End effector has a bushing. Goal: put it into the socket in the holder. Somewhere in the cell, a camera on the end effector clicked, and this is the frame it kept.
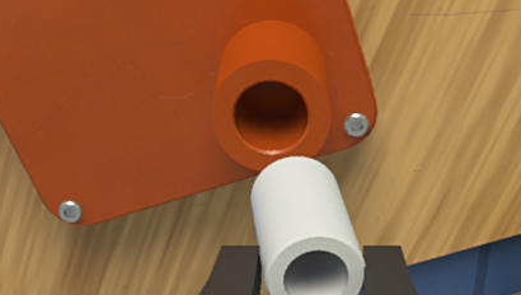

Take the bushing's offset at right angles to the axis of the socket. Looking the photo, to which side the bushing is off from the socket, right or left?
Right
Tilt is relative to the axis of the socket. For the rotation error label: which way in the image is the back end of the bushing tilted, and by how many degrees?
Right, 6°
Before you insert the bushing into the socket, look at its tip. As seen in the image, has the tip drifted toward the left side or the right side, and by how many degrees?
The left side, 6 degrees
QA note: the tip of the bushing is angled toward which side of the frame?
Left
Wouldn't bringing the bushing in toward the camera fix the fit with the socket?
No
